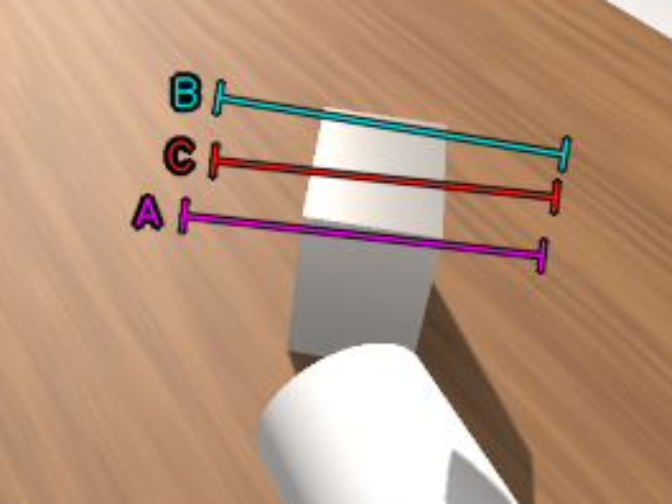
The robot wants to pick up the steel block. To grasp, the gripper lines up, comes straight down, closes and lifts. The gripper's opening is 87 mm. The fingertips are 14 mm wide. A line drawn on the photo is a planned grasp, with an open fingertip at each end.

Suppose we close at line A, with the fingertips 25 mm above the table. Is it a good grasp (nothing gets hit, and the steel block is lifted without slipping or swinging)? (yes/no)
yes
